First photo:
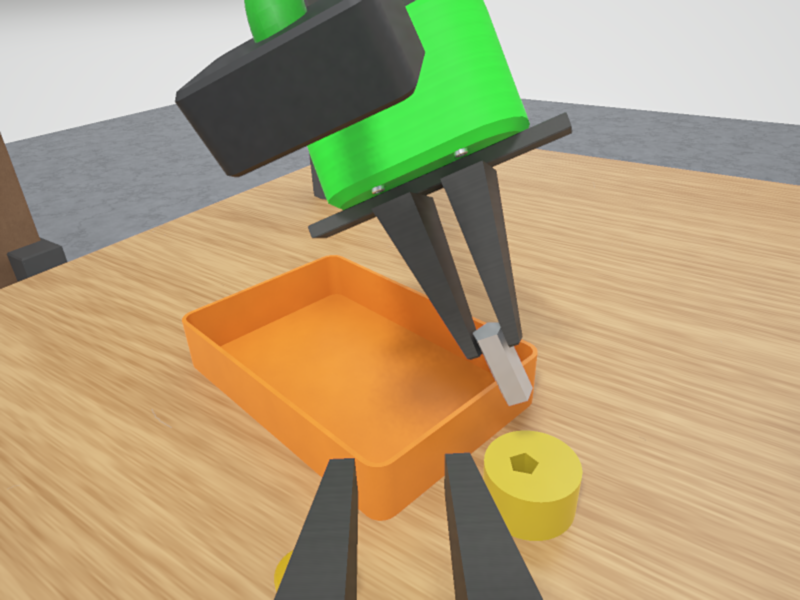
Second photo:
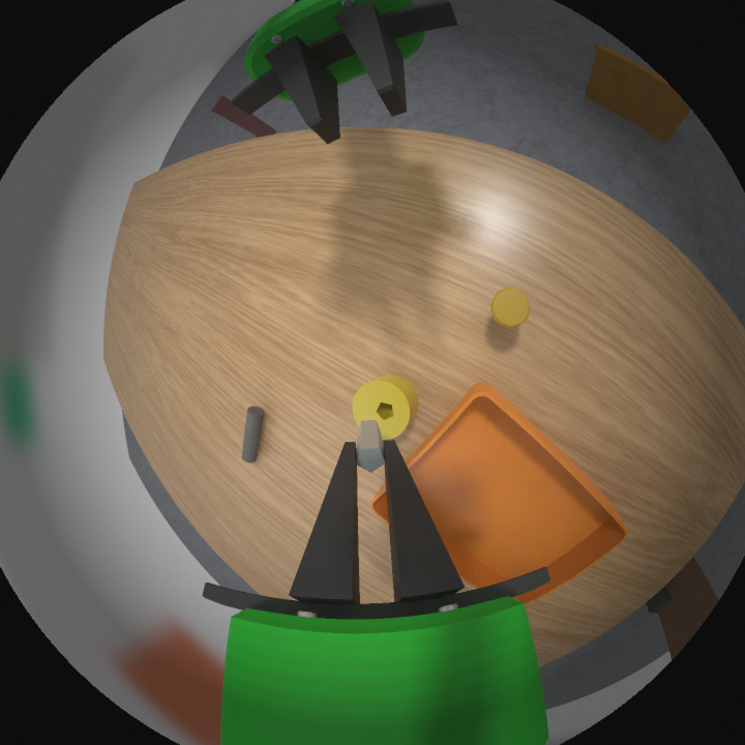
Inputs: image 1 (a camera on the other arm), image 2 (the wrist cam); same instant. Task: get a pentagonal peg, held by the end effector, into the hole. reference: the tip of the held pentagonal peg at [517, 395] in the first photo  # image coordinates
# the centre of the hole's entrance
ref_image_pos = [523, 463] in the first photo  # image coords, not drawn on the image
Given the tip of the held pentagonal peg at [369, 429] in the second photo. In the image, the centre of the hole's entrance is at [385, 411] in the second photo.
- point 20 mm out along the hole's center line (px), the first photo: [527, 429]
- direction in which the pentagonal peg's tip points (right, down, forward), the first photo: [0.43, 0.83, 0.35]
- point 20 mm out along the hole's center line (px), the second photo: [373, 419]
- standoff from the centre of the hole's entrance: 39 mm
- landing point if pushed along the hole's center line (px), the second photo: [392, 410]
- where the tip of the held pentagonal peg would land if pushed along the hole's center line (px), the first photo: [511, 463]
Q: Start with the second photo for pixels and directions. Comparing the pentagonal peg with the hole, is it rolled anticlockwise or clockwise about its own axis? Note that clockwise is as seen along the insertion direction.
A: anticlockwise
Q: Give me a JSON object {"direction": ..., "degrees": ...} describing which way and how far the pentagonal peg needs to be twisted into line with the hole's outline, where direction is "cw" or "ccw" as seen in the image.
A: {"direction": "cw", "degrees": 9}
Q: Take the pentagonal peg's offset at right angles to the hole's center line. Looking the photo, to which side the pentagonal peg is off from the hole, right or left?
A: Right
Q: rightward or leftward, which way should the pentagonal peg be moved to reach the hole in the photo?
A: leftward
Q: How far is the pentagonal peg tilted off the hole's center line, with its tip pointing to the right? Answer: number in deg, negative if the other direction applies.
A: -25
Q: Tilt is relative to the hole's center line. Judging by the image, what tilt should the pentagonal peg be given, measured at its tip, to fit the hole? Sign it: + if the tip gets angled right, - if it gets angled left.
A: 25°
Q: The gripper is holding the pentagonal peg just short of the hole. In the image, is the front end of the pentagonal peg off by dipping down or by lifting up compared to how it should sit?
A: up
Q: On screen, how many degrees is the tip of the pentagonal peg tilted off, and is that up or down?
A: 2°, up
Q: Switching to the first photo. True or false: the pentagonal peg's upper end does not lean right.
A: true
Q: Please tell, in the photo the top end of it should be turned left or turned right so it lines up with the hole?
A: right
